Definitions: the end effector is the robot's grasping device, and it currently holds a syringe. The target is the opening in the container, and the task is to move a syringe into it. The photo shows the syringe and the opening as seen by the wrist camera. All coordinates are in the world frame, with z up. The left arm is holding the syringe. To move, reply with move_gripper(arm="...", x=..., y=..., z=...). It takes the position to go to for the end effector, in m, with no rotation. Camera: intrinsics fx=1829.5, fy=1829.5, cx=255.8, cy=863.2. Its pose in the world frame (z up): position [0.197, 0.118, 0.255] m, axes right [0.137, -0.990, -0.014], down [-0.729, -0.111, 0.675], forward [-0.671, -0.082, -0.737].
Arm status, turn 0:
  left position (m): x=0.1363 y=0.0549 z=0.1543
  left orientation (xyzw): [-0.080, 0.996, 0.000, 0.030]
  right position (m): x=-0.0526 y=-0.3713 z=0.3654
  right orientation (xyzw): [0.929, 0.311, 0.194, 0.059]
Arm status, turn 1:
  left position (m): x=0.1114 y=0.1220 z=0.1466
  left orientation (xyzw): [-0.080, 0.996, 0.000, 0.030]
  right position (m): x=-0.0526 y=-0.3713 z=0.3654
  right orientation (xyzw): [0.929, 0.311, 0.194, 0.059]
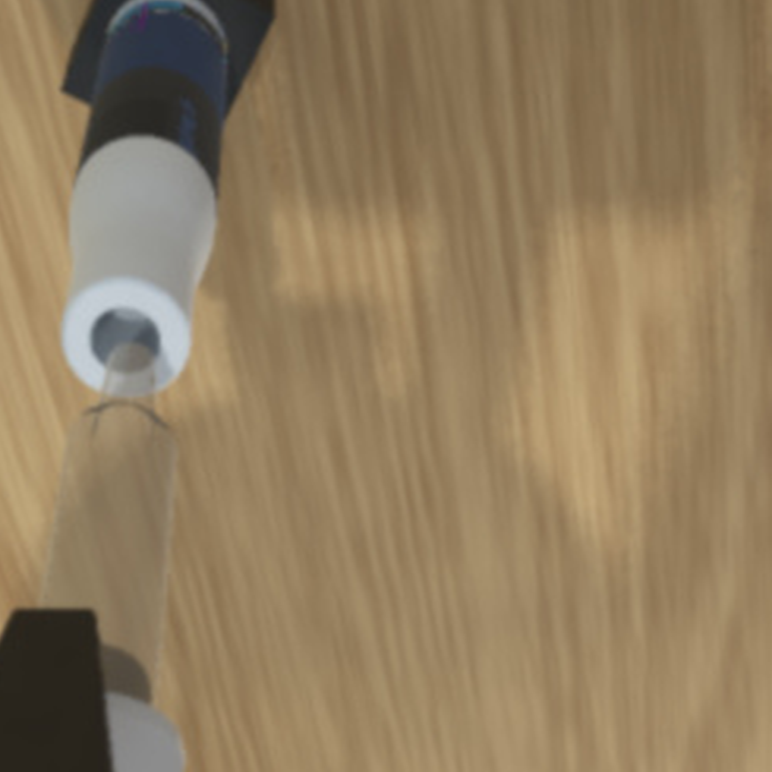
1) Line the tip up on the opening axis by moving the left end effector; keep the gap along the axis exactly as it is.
move_gripper(arm="left", x=0.1106, y=0.1230, z=0.1466)

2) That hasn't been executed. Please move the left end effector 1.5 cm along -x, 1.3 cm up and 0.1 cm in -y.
move_gripper(arm="left", x=0.0964, y=0.1210, z=0.1596)
